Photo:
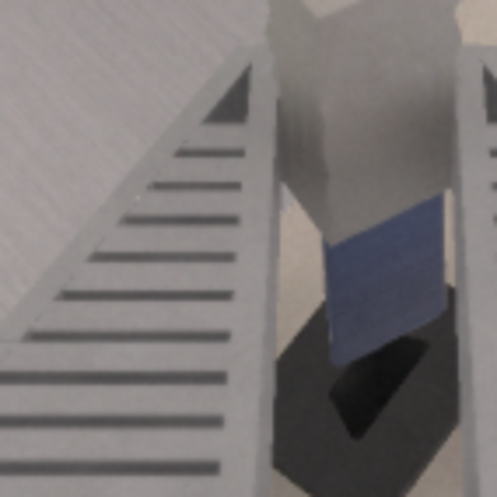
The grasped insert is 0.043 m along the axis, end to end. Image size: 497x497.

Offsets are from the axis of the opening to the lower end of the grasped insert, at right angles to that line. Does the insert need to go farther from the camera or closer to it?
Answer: Farther from the camera, by 1.1 mm.

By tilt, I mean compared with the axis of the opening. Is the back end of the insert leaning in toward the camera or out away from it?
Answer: away

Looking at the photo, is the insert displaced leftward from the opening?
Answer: No

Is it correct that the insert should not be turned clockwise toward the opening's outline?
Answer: Yes

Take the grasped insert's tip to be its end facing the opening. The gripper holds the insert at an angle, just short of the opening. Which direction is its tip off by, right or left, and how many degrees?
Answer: Left, 2 degrees

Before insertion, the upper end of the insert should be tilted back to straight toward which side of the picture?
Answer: Left
